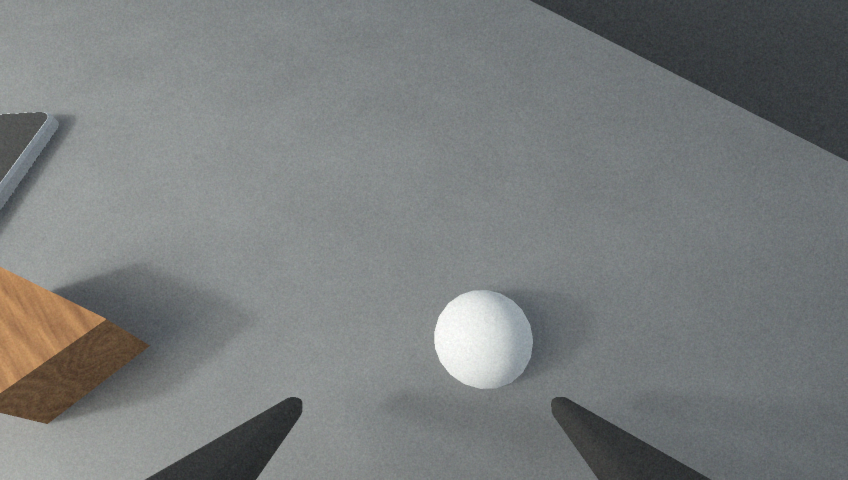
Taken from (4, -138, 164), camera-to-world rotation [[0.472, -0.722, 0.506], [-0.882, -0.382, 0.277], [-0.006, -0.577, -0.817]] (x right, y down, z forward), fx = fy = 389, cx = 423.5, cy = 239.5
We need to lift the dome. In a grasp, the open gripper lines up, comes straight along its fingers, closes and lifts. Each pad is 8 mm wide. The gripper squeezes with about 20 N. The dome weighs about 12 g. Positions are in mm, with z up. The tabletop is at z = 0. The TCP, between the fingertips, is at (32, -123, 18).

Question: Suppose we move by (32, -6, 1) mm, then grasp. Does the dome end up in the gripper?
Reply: No.

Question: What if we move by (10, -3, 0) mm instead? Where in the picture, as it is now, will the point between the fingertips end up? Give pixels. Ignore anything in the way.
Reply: (446, 385)

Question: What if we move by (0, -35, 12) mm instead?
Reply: (529, 455)
